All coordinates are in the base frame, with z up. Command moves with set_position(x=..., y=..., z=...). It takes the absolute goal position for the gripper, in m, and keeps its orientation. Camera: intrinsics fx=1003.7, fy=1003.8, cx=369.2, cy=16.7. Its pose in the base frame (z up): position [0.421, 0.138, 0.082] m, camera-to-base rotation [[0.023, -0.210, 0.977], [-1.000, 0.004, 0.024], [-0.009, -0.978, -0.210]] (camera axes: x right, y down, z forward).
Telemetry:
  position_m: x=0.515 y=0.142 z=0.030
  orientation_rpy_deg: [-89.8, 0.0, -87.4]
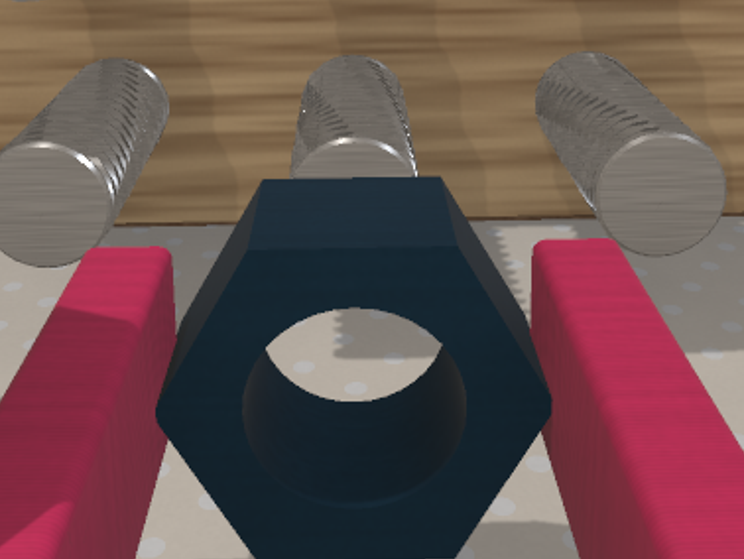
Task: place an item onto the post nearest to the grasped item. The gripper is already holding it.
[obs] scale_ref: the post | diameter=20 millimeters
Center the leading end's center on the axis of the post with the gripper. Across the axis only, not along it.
set_position(x=0.515, y=0.142, z=0.028)
